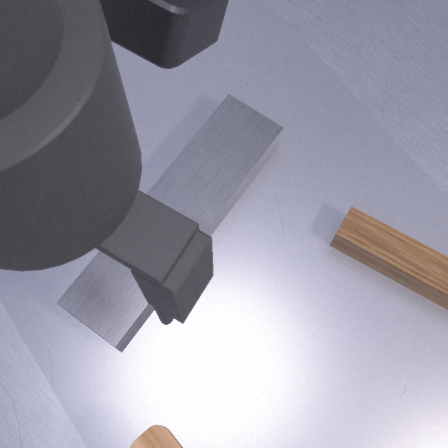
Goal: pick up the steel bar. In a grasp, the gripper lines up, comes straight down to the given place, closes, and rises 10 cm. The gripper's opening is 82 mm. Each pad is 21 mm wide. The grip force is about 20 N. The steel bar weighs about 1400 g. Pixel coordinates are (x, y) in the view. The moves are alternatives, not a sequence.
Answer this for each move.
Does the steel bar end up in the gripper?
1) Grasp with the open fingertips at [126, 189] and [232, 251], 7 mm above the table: Yes
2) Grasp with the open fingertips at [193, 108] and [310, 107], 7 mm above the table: No
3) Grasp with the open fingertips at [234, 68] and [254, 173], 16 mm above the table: No
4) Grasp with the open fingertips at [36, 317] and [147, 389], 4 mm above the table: No
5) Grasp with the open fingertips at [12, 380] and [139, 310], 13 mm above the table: No
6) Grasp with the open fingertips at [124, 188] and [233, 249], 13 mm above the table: Yes
